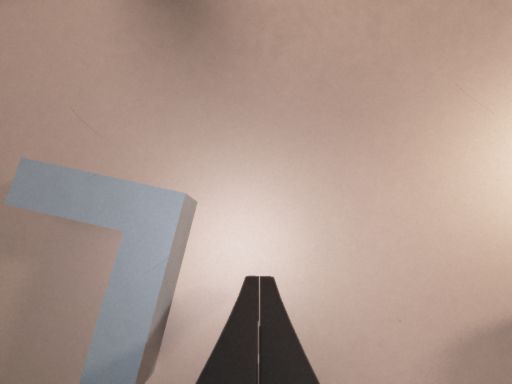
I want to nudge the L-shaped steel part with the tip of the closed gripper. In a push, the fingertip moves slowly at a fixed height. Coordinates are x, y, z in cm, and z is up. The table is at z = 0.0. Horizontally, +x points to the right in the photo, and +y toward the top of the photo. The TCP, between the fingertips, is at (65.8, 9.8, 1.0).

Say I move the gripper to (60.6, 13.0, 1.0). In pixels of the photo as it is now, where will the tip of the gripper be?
(137, 202)

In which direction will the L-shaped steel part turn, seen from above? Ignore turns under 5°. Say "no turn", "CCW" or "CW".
CCW

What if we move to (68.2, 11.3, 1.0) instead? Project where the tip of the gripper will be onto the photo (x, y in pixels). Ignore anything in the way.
(319, 244)

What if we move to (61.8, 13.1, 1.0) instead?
(166, 201)
